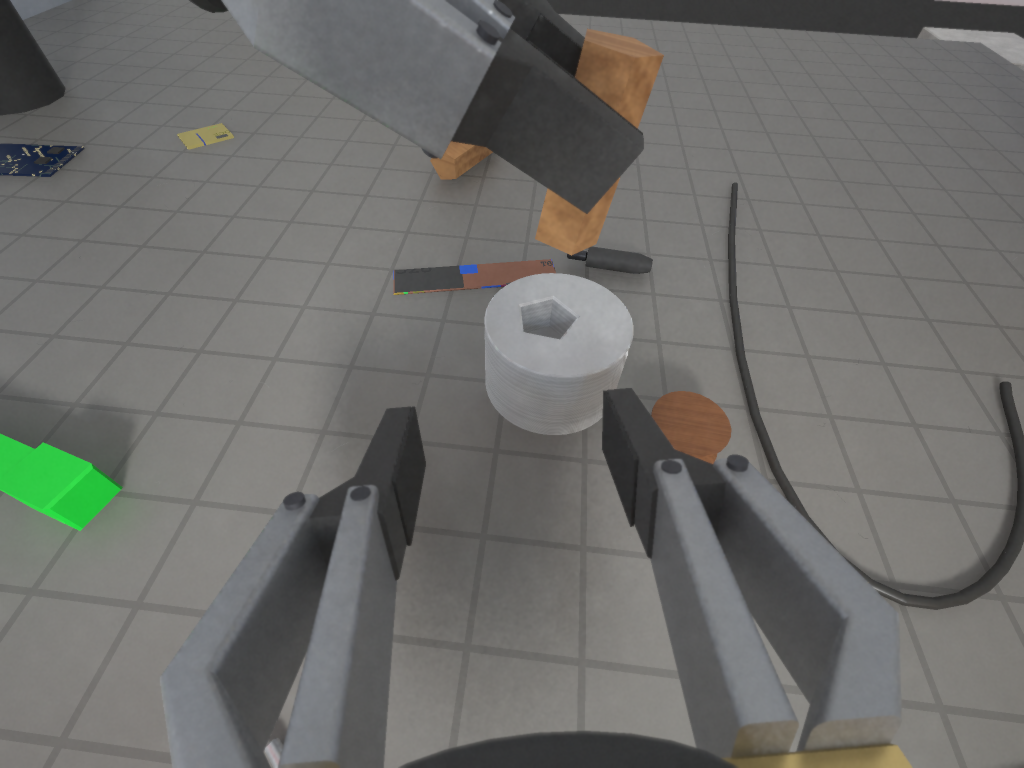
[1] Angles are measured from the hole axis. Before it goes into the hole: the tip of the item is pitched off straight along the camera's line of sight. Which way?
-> Toward the lens
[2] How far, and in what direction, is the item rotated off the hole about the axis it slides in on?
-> 13 degrees clockwise
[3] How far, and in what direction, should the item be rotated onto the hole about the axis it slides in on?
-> 13 degrees counterclockwise
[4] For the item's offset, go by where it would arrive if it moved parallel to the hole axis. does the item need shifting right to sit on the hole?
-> no
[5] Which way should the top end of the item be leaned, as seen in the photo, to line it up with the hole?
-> Left
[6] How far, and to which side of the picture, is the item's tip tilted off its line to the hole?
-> 8° to the left
